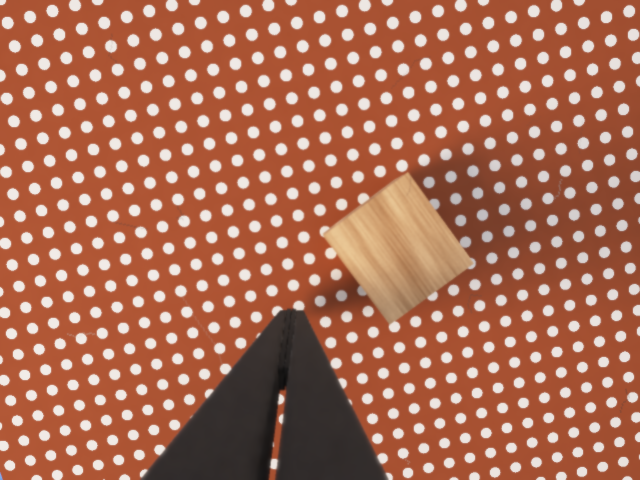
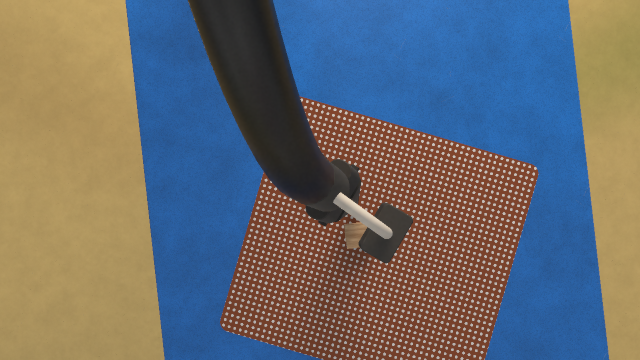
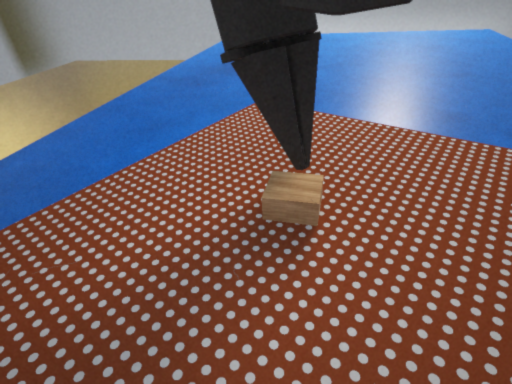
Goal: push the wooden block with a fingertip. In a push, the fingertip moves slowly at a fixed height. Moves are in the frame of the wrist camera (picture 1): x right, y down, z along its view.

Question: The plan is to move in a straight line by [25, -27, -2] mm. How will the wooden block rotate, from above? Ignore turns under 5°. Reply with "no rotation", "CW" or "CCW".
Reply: CW
